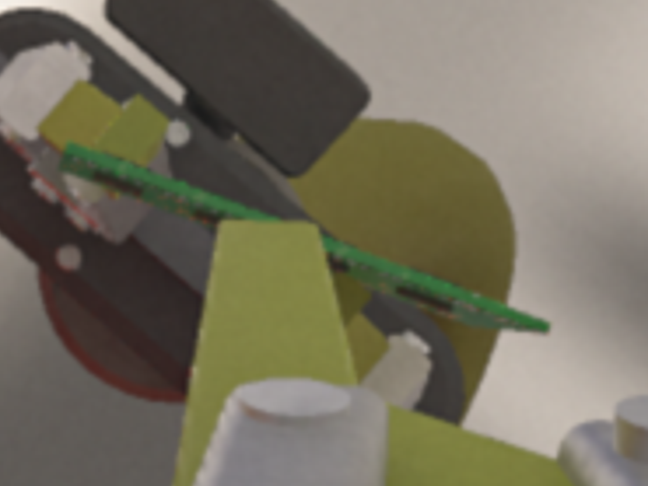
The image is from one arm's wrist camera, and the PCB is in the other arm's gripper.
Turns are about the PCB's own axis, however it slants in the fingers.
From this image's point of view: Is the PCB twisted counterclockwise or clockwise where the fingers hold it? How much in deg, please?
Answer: counterclockwise, 20.4°

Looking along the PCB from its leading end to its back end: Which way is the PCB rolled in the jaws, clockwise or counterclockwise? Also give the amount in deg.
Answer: counterclockwise, 20.4°

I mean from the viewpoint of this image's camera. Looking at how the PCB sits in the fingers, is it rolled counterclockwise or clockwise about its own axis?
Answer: counterclockwise
